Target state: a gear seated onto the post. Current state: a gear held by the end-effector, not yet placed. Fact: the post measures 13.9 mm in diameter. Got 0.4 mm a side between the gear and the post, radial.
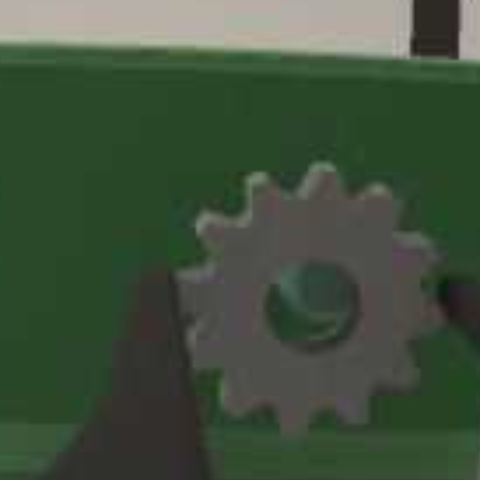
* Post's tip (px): x=326, y=283
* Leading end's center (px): x=304, y=293
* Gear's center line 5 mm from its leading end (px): x=309, y=301
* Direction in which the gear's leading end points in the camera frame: [0.09, -0.21, 0.97]
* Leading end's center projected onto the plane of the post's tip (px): x=304, y=292
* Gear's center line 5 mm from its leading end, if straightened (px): x=309, y=301
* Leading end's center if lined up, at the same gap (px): x=327, y=283

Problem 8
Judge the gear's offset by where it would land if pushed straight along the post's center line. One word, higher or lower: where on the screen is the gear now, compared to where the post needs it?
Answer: lower

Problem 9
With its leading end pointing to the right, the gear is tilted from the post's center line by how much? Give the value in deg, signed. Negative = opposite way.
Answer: 0.0
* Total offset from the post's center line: 3.9 mm
